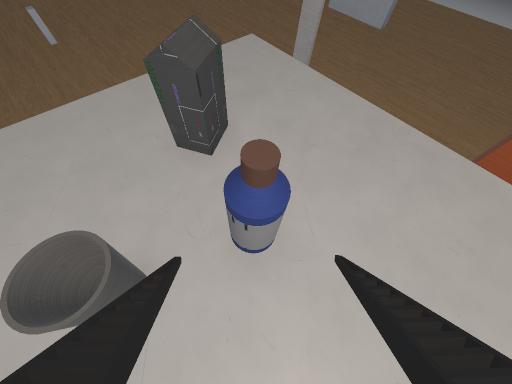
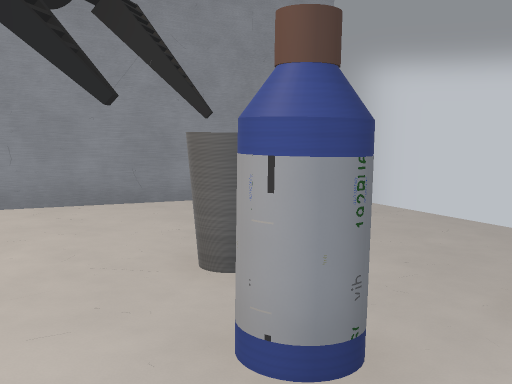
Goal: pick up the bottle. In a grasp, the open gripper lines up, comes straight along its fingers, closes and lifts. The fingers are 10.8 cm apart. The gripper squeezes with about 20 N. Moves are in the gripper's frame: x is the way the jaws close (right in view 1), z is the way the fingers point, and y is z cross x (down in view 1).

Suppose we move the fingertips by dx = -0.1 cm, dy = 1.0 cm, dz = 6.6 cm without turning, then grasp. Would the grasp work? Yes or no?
No

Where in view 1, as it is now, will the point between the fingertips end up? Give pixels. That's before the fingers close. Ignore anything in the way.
[254, 231]

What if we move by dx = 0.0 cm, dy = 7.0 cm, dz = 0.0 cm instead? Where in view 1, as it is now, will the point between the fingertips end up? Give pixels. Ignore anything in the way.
[257, 338]

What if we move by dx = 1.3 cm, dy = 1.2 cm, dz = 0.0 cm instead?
[277, 273]

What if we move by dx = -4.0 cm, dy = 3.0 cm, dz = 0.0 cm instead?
[203, 296]

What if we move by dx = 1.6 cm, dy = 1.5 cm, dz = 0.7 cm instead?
[279, 271]

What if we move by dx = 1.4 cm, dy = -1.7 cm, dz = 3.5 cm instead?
[273, 218]

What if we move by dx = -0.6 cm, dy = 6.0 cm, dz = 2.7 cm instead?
[249, 302]

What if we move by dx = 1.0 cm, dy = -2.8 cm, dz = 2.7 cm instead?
[271, 208]

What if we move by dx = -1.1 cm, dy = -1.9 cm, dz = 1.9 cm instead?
[243, 223]
